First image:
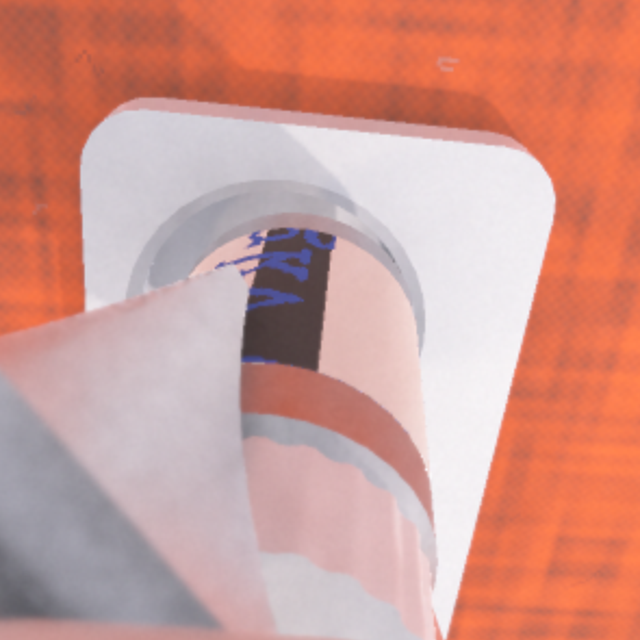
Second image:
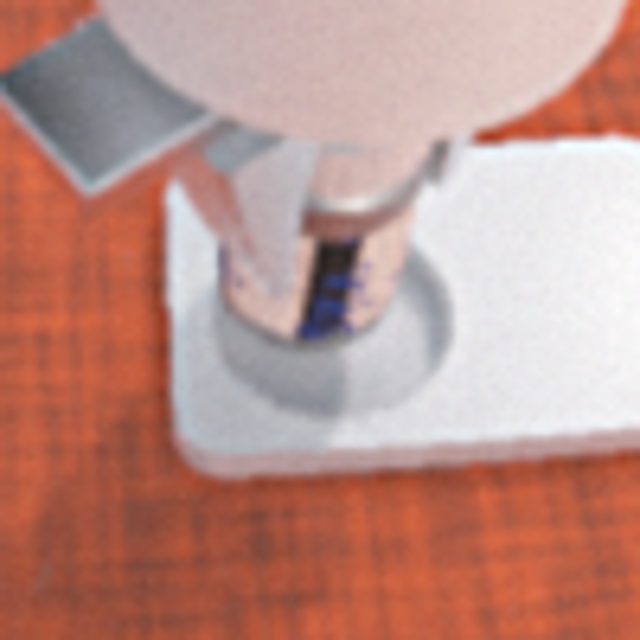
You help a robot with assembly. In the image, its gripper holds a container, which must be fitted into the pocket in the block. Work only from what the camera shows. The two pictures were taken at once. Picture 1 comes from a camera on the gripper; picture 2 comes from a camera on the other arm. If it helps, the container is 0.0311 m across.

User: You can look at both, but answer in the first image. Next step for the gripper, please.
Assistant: Tilt the container's rear end 3.5° right and 2.3° toward the camera, pivoting on its leading end. Shift the container 3 mm left and 5 mm away from the camera. Then slide it straight in.
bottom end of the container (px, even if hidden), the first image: (297, 321)
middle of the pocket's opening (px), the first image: (275, 330)
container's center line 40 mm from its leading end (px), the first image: (265, 510)
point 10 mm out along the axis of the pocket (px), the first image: (272, 362)
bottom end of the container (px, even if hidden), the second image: (305, 279)
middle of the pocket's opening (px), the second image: (333, 314)
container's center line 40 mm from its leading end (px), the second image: (329, 152)
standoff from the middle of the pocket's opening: 8 mm
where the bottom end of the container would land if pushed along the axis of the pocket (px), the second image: (303, 301)
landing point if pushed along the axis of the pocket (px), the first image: (298, 299)
